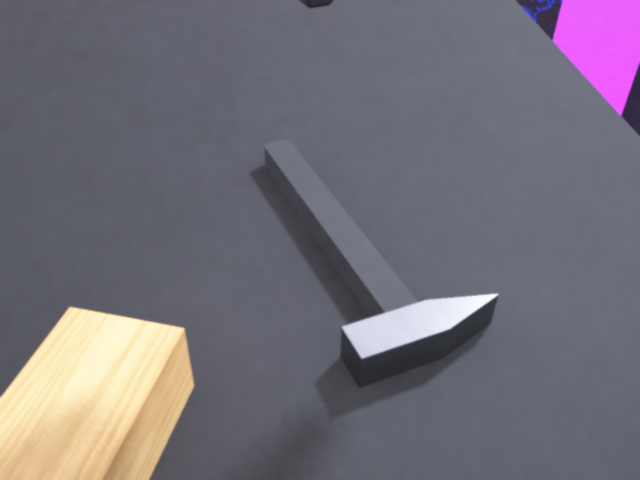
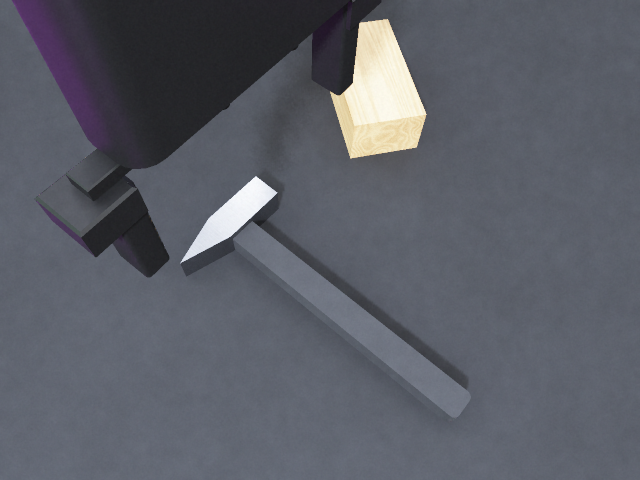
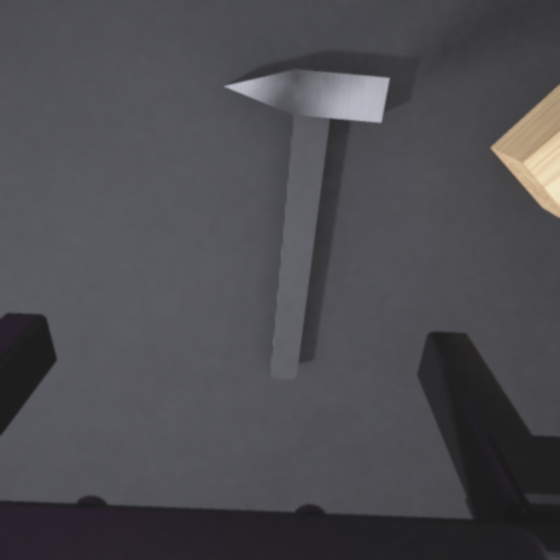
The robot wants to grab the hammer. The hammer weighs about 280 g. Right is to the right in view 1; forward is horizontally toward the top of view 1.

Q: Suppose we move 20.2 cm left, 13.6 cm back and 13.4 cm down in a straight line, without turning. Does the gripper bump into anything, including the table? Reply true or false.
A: true
